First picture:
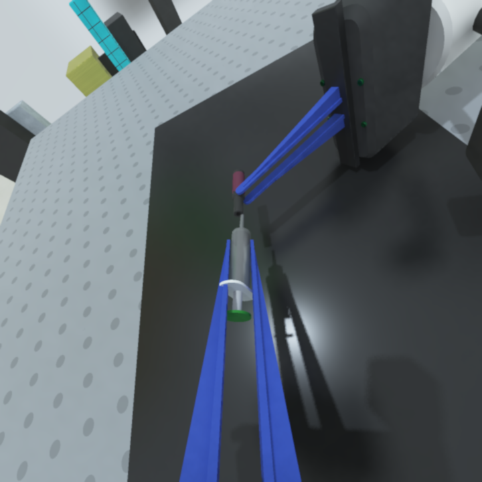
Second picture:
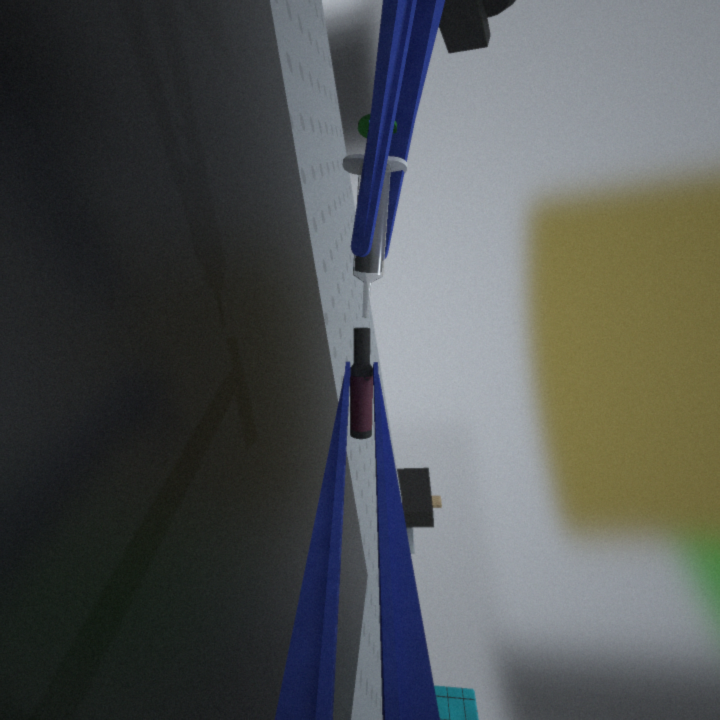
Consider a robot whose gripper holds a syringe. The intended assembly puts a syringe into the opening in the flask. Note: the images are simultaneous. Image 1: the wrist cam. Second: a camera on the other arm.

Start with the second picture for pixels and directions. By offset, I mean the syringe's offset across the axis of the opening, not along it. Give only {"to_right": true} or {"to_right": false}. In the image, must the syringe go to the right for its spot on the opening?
{"to_right": false}
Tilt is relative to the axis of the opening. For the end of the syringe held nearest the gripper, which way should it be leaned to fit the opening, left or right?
left
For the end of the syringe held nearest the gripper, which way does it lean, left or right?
right
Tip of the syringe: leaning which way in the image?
Left
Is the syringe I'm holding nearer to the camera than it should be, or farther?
It's nearer than it should be.
